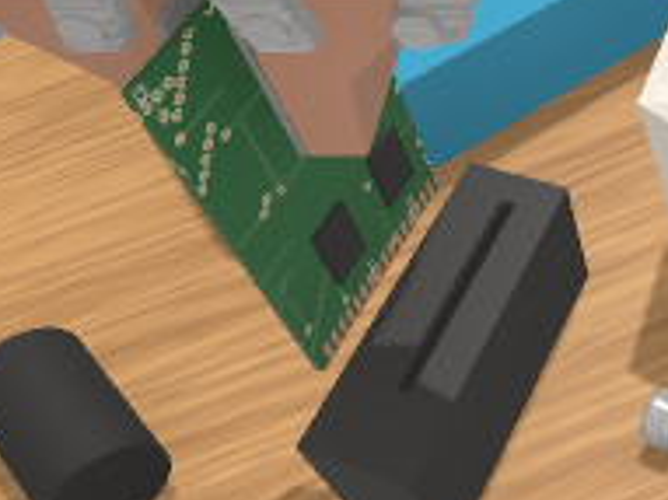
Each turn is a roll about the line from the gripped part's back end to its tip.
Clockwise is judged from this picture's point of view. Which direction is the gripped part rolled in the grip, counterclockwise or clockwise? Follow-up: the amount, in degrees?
clockwise, 17 deg
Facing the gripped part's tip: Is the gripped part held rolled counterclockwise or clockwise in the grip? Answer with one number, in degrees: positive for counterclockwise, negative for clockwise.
17
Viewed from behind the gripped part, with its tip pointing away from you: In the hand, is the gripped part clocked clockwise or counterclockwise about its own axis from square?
clockwise
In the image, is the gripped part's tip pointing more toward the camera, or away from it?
away
